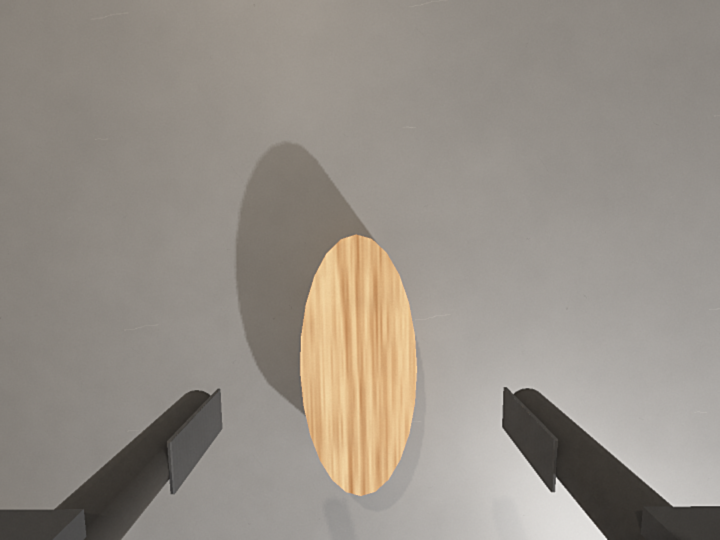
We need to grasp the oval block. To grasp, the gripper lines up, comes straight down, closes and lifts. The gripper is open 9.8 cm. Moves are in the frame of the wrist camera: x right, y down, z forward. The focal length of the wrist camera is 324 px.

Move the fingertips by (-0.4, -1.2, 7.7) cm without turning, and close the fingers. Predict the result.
The fingers miss it, and close on air.
